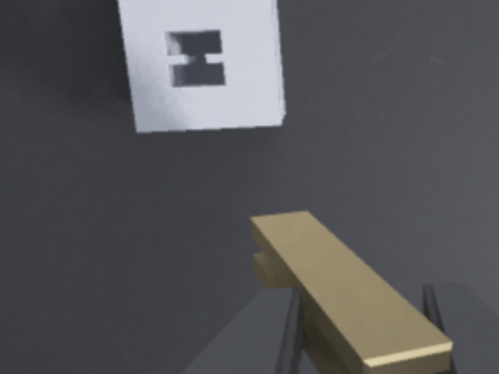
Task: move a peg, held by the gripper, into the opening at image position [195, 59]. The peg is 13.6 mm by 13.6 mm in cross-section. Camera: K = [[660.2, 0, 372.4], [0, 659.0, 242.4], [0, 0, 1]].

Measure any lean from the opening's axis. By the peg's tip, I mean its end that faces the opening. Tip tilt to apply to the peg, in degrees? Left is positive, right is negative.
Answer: -16°
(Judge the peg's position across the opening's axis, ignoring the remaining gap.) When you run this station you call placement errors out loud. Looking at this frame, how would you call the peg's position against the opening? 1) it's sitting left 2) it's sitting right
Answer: 2
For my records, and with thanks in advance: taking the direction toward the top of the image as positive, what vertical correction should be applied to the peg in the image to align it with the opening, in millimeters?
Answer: +41.6 mm
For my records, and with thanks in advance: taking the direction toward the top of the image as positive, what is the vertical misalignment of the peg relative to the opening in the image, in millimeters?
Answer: -41.6 mm
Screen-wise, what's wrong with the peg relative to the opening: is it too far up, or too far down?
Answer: It's too far down on the screen.
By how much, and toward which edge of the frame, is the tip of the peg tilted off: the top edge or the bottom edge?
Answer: 3° toward the top edge
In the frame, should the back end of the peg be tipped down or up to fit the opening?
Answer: up
